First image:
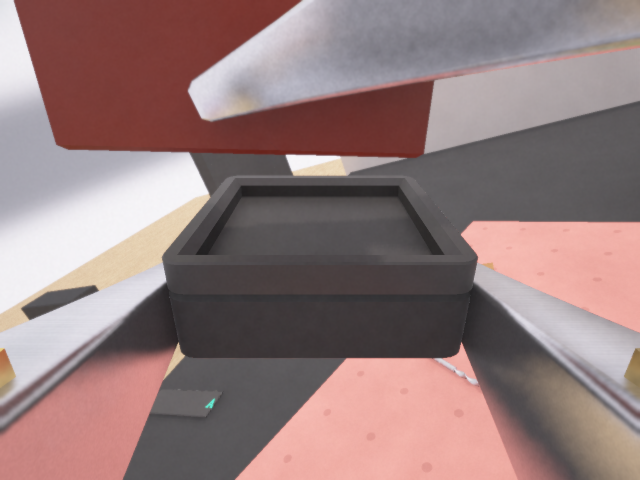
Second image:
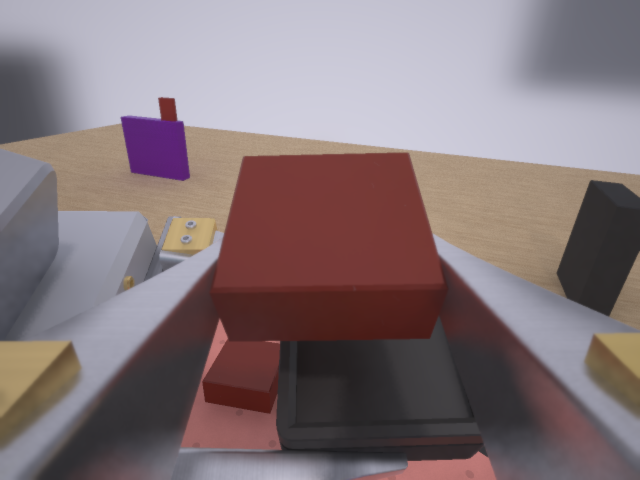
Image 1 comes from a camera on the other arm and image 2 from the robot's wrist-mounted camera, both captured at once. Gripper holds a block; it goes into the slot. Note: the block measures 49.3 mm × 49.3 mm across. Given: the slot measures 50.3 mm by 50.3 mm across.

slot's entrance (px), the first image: (320, 206)
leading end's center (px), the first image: (267, 124)
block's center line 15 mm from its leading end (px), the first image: (263, 35)
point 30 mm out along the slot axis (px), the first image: (320, 78)
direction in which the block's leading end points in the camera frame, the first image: [-0.02, 0.89, 0.45]
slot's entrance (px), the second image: (376, 334)
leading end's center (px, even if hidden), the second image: (327, 265)
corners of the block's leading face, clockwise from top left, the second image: (256, 211), (397, 209), (425, 337), (233, 340)
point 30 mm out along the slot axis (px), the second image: (388, 274)
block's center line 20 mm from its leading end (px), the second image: (326, 214)
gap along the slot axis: 2.24 cm
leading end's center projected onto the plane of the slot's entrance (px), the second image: (326, 308)
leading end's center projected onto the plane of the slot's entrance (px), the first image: (273, 230)

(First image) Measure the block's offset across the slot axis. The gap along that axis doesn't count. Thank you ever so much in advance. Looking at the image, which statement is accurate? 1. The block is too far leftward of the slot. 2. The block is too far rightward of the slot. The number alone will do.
1

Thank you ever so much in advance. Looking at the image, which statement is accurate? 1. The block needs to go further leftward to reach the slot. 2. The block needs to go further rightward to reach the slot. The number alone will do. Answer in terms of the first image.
2

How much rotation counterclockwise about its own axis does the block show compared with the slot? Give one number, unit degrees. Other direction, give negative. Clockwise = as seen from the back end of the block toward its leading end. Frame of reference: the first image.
-2

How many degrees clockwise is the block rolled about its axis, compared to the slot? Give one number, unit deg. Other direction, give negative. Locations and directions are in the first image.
2

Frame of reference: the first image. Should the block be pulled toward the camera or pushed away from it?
pushed

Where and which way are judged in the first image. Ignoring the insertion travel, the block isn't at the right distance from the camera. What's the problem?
It's too close to the camera.

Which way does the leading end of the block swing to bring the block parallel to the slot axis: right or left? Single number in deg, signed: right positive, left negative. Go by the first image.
1

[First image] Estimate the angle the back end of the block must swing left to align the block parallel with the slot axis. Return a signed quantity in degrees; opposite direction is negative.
1

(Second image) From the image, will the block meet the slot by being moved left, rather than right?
No

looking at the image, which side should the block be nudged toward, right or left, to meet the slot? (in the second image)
right
